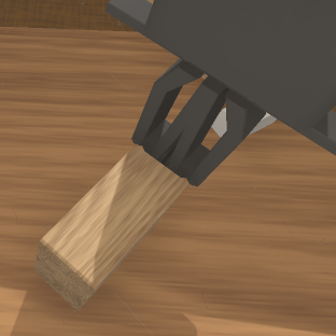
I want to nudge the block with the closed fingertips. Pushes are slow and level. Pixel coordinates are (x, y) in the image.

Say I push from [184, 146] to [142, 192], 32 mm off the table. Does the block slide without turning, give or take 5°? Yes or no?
Yes
